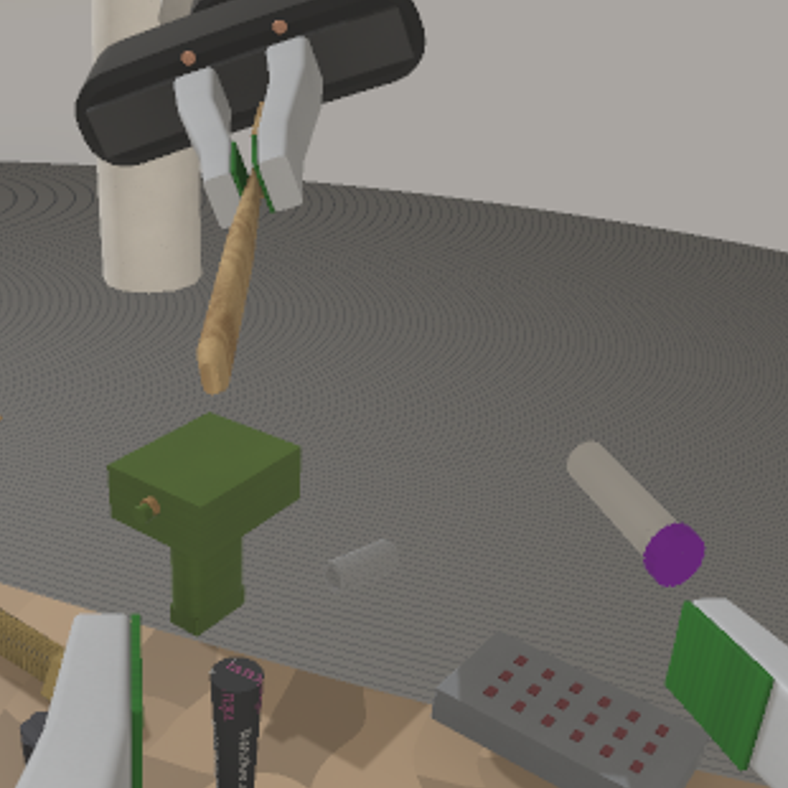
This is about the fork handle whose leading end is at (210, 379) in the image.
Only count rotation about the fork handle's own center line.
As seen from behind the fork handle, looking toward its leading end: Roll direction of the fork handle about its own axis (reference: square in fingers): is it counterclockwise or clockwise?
counterclockwise
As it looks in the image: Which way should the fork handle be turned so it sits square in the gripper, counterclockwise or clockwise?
counterclockwise
